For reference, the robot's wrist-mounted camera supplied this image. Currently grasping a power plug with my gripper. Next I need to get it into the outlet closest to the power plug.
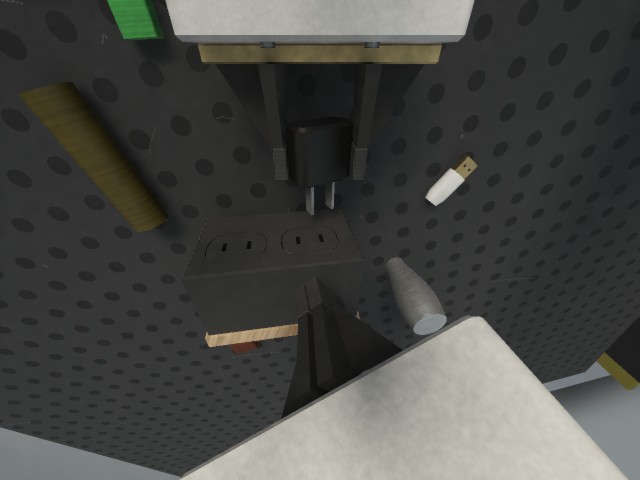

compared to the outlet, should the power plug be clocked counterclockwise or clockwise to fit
clockwise

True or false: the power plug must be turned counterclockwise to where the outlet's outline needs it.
False

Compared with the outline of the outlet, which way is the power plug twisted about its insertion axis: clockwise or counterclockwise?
It's twisted counterclockwise.

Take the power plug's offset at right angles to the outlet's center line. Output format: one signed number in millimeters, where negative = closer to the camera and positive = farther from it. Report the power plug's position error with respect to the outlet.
12.1

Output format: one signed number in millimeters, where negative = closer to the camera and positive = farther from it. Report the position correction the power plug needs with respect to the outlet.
-12.1

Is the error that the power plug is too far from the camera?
Yes

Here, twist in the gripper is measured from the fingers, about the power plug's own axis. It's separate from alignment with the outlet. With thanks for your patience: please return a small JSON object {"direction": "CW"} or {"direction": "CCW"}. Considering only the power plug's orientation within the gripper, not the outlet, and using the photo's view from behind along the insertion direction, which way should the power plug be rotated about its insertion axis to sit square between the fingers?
{"direction": "CW"}

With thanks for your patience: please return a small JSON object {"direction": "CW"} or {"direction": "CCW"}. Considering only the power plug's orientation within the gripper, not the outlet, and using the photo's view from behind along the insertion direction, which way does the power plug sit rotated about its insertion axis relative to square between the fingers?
{"direction": "CCW"}

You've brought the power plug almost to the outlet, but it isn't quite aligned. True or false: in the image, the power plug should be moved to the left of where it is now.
True
